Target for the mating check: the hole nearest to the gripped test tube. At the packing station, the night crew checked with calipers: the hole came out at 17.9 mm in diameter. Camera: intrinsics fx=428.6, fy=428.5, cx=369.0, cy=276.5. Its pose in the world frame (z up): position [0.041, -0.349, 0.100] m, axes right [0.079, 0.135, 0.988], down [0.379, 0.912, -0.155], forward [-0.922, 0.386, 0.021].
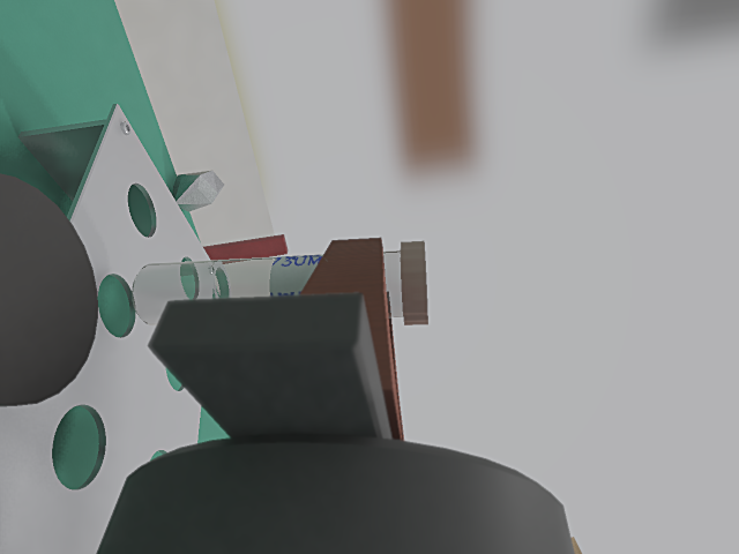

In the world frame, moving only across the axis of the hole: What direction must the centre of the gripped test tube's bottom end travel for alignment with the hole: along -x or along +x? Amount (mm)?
2.9 mm -x
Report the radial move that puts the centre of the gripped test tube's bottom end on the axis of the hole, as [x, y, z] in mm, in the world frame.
[-2.9, 2.8, 0.0]
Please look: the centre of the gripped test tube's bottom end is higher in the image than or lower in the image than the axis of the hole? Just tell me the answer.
higher
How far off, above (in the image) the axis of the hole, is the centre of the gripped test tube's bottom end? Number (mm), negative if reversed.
+1.6
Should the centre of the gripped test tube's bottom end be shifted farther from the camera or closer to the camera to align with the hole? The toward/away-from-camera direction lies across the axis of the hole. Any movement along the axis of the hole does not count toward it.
farther
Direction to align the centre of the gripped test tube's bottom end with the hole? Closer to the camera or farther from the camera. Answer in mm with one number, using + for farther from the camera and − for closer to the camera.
+3.7
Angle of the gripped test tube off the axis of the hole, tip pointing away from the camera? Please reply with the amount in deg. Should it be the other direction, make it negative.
+8
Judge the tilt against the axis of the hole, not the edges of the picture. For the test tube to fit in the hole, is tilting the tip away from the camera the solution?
No
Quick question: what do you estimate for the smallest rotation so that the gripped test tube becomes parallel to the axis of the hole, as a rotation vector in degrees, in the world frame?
[3, -10, 0]
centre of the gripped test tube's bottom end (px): [150, 294]
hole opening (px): [118, 305]
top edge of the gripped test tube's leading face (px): [148, 266]
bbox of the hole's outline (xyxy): [97, 273, 135, 337]
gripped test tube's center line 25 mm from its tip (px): [239, 290]
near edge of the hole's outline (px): [98, 308]
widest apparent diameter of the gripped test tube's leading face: 56 px
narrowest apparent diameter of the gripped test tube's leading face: 35 px
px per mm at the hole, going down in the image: 3.6
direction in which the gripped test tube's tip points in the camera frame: [-0.99, 0.04, 0.12]
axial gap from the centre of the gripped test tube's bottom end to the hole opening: 11.0 mm
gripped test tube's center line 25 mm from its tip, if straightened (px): [243, 280]
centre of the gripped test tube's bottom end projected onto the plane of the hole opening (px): [109, 300]
